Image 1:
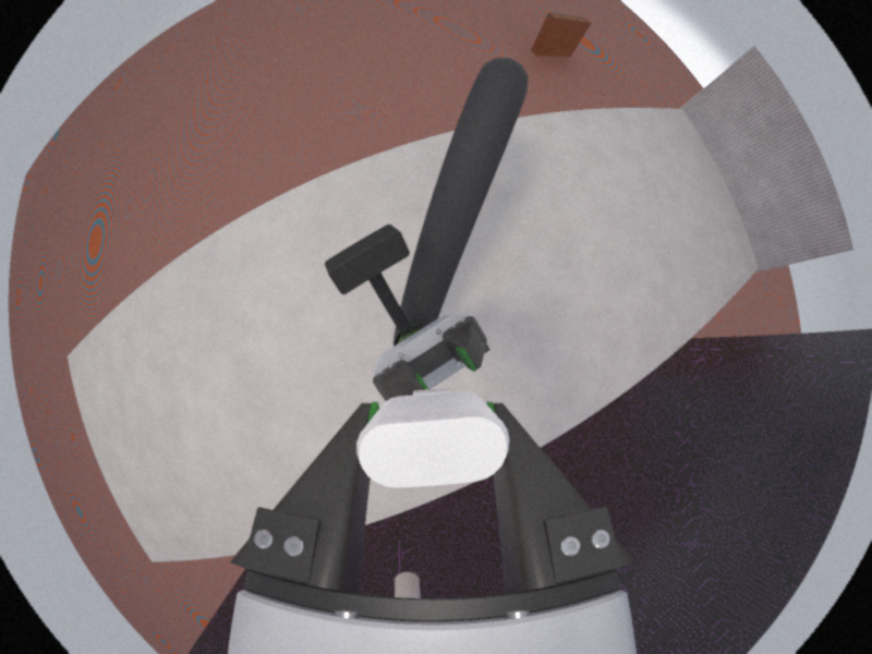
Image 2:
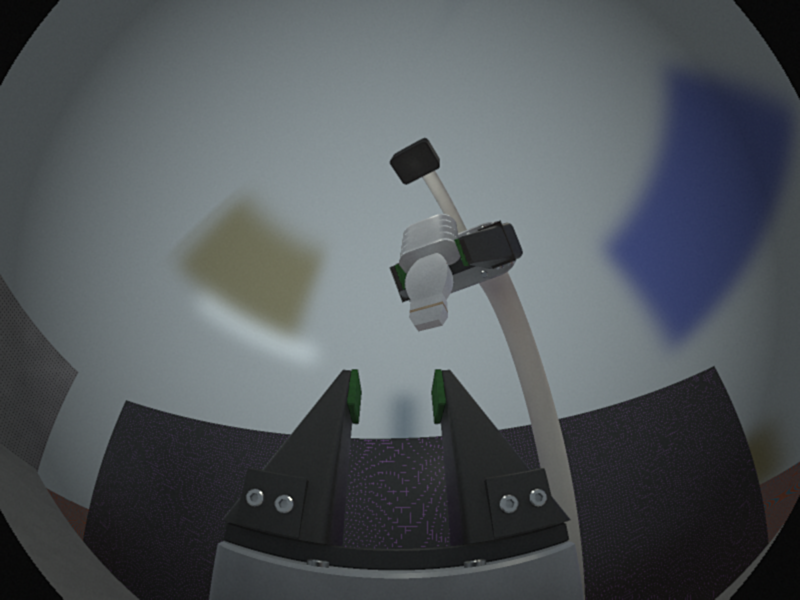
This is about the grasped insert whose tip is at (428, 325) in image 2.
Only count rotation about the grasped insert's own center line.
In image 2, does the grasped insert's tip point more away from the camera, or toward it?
toward
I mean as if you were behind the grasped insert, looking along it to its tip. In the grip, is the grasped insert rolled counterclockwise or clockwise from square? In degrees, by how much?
counterclockwise, 5°
